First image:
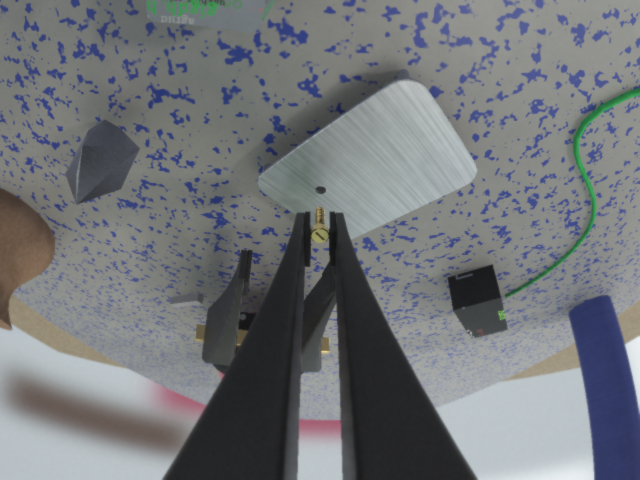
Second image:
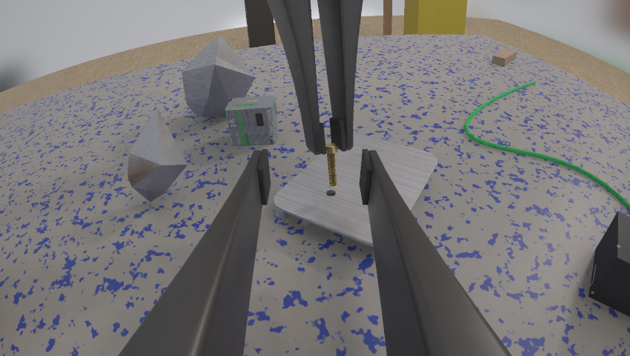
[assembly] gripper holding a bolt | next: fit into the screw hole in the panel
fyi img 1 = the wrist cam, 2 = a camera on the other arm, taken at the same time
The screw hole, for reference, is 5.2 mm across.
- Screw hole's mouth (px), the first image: x=320, y=190
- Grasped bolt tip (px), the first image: x=320, y=210
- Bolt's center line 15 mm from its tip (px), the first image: x=320, y=228
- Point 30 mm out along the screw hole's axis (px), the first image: x=318, y=244
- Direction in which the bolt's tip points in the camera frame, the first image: [0.00, -0.59, 0.81]
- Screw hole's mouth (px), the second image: x=330, y=193
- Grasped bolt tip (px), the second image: x=333, y=185
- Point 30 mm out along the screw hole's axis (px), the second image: x=329, y=141
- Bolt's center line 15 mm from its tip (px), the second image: x=330, y=155
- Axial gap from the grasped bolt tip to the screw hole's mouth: 8.0 mm
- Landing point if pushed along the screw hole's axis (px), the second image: x=333, y=198
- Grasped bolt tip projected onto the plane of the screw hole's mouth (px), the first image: x=320, y=197

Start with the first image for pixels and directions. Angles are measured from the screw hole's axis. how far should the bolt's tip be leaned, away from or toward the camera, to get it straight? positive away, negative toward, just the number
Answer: -19°

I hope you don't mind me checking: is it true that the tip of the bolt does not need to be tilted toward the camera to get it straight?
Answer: No

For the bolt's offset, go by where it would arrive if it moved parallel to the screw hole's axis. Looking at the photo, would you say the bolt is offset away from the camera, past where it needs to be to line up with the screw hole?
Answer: Yes

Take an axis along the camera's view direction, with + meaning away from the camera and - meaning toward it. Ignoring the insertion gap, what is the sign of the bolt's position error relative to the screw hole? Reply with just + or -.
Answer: +
